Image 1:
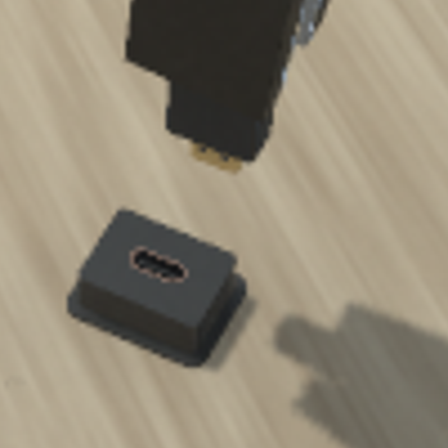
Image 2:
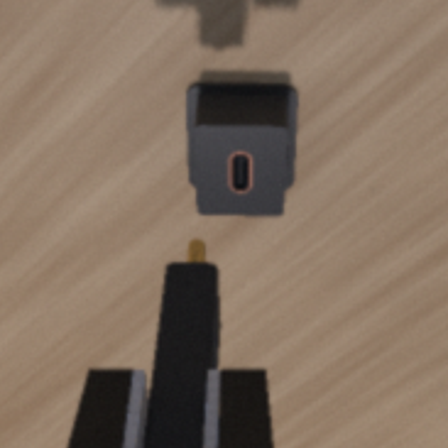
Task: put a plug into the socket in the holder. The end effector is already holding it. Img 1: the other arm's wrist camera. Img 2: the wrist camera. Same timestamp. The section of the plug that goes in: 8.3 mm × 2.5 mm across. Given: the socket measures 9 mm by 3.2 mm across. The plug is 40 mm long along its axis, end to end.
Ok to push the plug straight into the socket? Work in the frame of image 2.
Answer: Not yet. Move the plug 6.1 mm right and 6.2 mm farther from the camera. Then push it straight in.
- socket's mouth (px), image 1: (157, 266)
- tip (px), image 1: (215, 161)
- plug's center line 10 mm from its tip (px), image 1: (219, 119)
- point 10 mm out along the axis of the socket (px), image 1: (158, 229)
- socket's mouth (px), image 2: (240, 172)
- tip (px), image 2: (197, 256)
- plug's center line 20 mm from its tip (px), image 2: (186, 372)
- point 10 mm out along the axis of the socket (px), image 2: (239, 215)
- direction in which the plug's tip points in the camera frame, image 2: [0.04, -0.56, 0.83]
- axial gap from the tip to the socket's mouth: 24.5 mm
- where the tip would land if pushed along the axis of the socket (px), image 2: (206, 144)
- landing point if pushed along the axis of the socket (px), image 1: (210, 254)
